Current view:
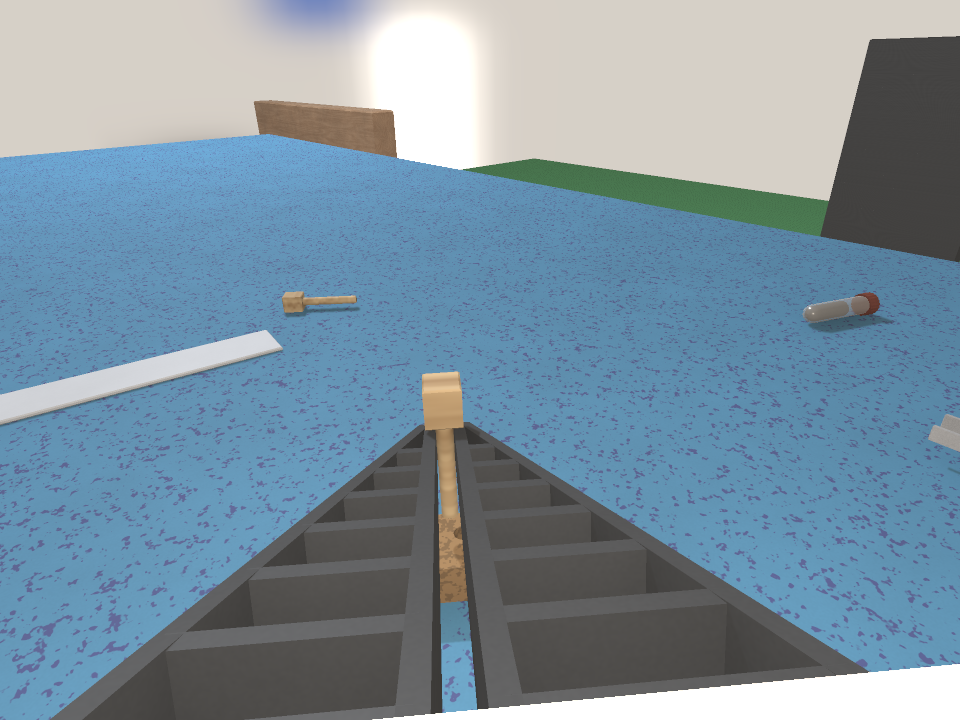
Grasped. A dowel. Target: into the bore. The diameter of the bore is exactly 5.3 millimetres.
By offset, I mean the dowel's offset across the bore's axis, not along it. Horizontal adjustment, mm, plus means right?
3.4 mm
